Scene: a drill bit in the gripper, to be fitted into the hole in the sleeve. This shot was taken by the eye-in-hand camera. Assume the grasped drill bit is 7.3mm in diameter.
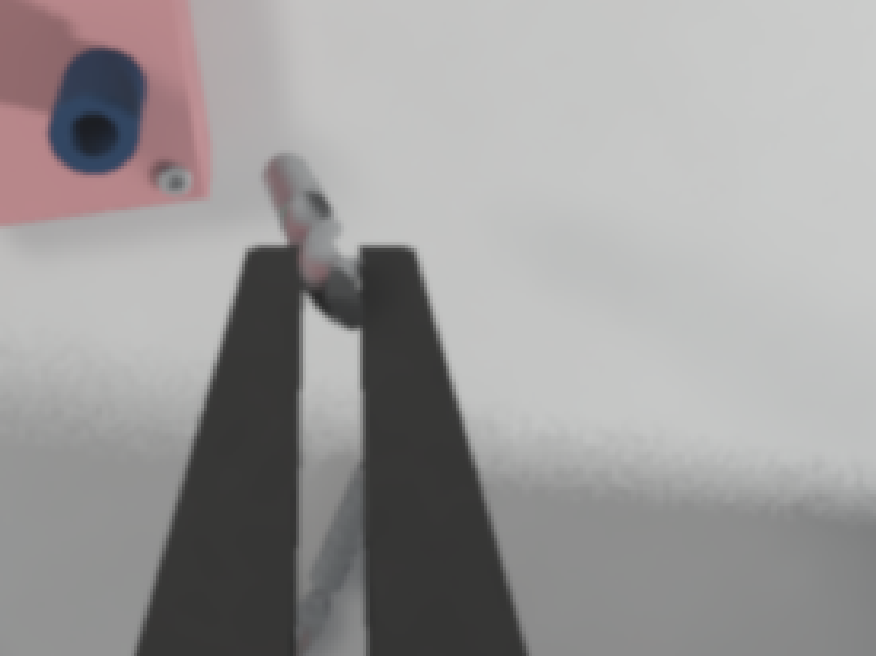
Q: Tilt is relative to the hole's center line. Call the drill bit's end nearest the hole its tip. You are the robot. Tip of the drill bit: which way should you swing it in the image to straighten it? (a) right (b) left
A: a

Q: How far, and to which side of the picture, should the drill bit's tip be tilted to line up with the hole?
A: 2° to the right

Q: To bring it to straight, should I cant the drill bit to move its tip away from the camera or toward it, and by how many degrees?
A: Tip toward the camera, 17°

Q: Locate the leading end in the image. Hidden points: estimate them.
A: (286, 175)

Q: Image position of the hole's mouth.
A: (93, 135)

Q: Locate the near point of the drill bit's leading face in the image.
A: (287, 156)

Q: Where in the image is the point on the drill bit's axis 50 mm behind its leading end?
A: (326, 260)

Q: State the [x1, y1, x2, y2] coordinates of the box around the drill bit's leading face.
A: [267, 156, 305, 194]

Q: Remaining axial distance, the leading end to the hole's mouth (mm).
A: 11.6 mm

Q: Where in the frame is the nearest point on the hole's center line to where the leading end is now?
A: (85, 169)

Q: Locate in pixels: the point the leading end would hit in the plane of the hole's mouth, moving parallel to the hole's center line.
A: (284, 141)

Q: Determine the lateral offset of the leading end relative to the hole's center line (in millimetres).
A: 30.5 mm
